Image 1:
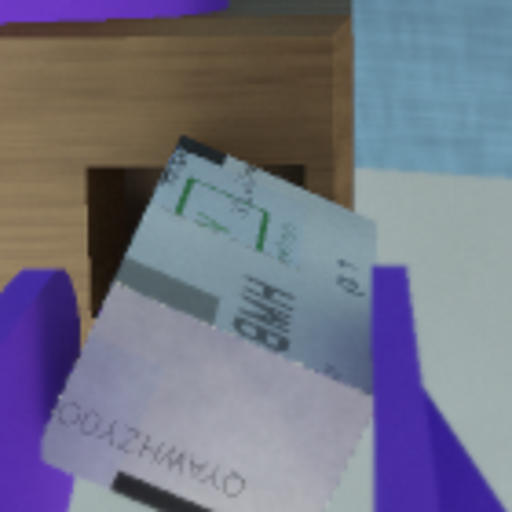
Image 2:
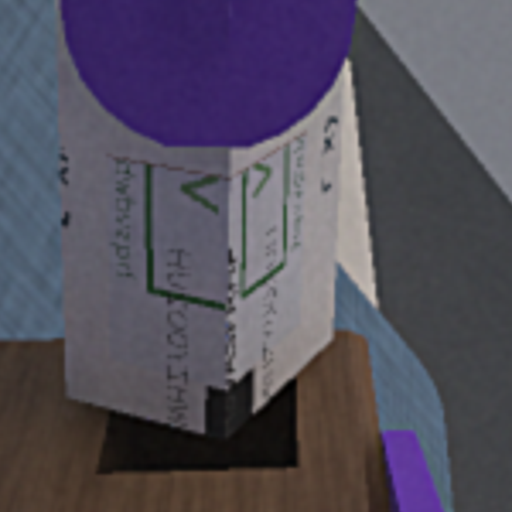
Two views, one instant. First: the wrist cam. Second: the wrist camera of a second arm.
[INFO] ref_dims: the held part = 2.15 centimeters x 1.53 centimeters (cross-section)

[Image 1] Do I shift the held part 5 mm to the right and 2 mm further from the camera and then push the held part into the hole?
No. That move goes the wrong way. Swing the held part's tail end 3.3° nearer to the camera, pivoting on its tip. Twist it 25.7° anticlockwise, as seen from its tail end. Shift the held part 5 mm to the left and 2 mm further from the camera. Then push it straight in.
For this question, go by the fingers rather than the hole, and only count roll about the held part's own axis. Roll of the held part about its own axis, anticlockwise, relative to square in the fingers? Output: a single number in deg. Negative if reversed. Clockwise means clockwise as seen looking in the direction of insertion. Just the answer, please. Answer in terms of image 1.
-25.7
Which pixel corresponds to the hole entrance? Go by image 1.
(197, 242)
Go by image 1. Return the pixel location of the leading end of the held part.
(248, 244)
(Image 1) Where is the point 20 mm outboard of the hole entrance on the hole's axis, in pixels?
(171, 304)
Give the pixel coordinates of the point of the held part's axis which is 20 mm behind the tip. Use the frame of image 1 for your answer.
(230, 319)
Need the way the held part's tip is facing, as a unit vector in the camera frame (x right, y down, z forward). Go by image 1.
[0.00, -0.20, 0.98]
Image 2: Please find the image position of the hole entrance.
(203, 403)
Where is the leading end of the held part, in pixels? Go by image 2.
(205, 367)
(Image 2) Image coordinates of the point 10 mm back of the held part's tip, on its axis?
(206, 263)
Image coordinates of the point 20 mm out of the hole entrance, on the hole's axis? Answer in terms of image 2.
(191, 183)
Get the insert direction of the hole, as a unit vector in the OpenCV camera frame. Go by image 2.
[0.04, 0.94, 0.34]
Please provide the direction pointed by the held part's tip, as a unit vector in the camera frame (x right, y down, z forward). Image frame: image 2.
[-0.03, 0.94, 0.34]
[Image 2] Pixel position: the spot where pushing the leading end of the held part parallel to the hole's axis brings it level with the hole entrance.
(206, 375)
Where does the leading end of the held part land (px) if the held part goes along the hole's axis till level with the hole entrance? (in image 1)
(249, 241)
